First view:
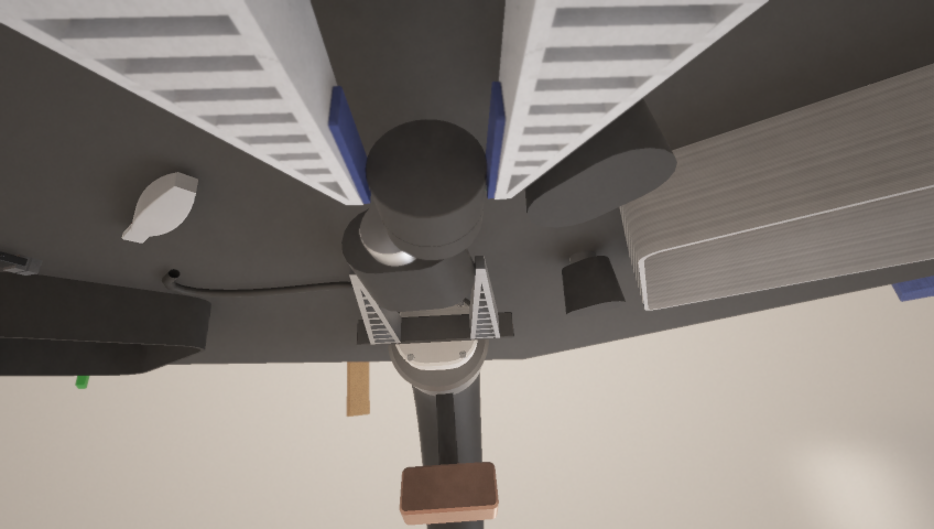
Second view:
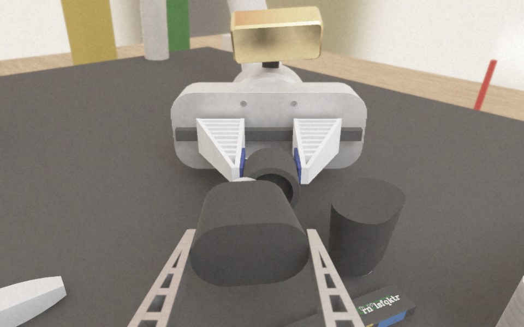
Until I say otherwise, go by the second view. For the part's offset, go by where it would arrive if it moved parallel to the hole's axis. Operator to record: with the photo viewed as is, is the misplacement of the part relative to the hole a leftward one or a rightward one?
Leftward

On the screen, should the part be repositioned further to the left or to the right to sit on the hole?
It should be repositioned further to the right.

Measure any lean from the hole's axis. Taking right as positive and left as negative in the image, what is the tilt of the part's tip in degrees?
-6°

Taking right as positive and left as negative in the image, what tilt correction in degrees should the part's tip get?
6°
